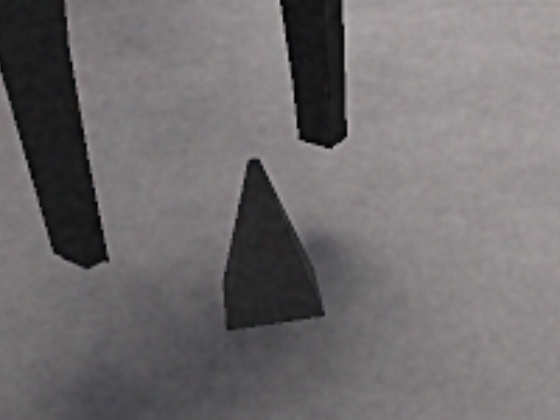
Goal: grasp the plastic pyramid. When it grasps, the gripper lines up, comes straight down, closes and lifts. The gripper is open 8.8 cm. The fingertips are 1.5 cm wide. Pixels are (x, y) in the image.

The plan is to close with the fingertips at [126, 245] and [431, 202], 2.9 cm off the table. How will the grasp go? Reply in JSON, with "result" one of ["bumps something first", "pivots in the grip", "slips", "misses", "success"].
{"result": "success"}
